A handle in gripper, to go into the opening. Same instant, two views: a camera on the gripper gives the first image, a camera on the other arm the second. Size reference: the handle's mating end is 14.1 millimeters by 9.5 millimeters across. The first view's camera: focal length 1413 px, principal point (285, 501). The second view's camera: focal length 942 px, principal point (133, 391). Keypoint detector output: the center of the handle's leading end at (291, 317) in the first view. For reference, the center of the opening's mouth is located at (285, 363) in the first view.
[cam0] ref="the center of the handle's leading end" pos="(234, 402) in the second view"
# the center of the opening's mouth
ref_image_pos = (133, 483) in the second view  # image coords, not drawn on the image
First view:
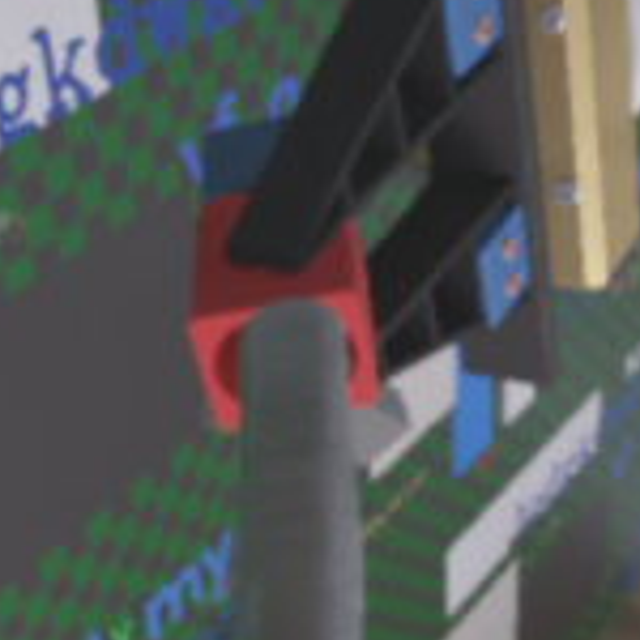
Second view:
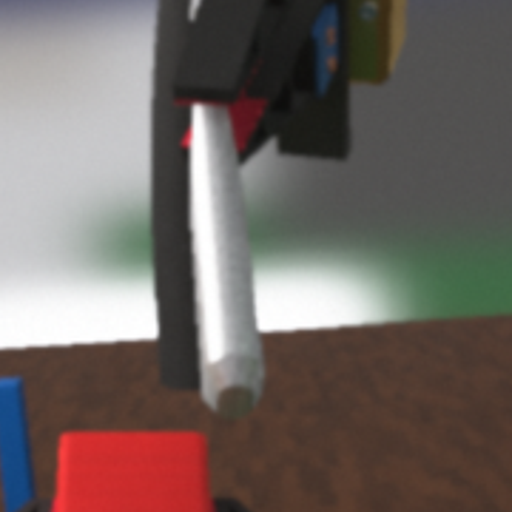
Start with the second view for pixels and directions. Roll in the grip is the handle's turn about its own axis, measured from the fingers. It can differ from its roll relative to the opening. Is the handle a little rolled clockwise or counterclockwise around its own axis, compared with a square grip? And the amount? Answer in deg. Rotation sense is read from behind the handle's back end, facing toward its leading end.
Counterclockwise, 9.9°
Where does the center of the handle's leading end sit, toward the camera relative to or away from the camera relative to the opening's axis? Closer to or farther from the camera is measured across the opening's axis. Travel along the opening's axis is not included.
Toward
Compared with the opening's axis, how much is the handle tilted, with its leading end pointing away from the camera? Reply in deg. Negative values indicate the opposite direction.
0.0
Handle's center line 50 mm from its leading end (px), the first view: (298, 568)
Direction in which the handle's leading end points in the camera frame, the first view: [-0.01, -0.65, 0.76]
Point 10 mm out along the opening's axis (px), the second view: (133, 430)
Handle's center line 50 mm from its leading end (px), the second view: (216, 197)
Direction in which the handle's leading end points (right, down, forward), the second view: [0.00, 0.77, -0.64]
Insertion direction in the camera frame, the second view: [0.00, 0.77, -0.64]
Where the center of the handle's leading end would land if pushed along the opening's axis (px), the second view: (240, 468)
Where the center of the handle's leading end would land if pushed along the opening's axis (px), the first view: (290, 269)
